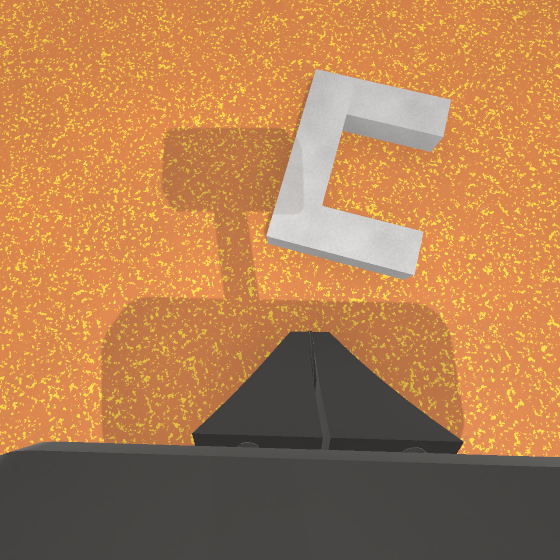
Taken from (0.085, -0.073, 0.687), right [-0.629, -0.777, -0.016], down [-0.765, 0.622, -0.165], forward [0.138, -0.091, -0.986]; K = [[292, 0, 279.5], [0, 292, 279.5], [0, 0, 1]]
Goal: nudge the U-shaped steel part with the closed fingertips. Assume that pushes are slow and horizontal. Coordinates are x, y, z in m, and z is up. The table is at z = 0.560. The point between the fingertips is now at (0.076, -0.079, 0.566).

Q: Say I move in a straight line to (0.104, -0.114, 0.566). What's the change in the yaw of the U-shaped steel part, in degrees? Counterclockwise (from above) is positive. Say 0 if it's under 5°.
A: 0
